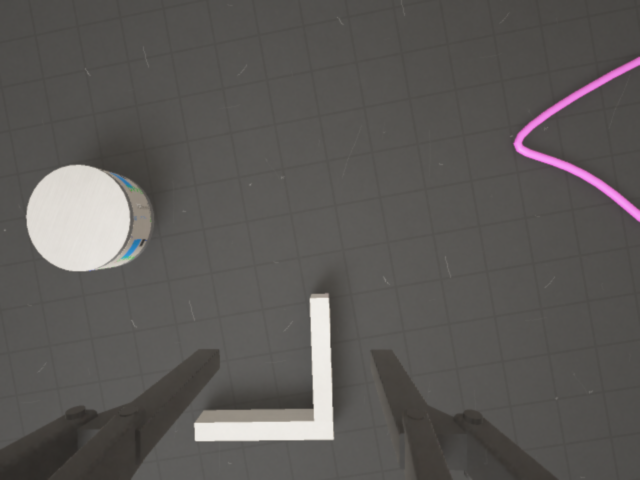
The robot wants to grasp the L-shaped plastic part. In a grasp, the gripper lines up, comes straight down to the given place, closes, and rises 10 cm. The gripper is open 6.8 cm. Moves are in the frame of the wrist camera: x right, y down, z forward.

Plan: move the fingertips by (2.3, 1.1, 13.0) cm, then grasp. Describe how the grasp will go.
It's held firmly, and lifts cleanly.

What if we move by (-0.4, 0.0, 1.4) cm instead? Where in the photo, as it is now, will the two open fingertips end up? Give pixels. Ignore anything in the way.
(221, 348) and (358, 349)

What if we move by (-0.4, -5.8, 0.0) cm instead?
(210, 232) and (360, 230)

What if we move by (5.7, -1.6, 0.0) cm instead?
(346, 323) and (499, 323)

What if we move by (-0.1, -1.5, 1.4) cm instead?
(226, 317) and (363, 317)
